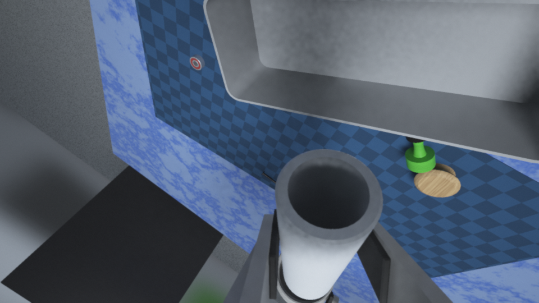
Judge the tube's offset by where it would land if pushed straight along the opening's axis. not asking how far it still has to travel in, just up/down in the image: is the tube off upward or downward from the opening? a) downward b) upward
a

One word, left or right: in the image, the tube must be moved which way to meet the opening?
left

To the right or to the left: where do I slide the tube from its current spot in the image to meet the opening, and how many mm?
To the left, 2 mm

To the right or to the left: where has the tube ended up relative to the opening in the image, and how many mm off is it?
To the right, 2 mm

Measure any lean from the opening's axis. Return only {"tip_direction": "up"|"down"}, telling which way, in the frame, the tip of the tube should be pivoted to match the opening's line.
{"tip_direction": "up"}
